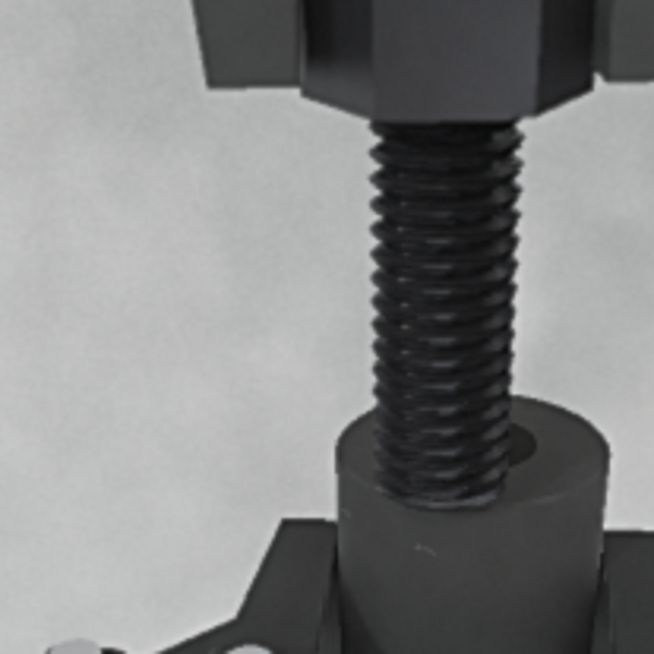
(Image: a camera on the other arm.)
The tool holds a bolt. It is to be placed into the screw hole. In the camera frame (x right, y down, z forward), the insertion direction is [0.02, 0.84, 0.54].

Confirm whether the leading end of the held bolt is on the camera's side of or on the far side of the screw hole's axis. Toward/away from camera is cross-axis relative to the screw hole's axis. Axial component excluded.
Camera's side
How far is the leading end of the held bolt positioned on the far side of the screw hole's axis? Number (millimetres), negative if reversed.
-11.7
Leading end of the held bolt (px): (440, 482)
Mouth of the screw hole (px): (471, 442)
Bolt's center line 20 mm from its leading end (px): (444, 255)
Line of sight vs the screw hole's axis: 65 degrees
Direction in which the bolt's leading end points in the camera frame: [0.02, 0.84, 0.54]
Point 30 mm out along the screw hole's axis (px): (483, 111)
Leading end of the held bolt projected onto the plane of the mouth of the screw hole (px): (440, 498)
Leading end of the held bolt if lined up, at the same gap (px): (472, 427)
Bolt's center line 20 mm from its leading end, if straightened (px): (445, 255)
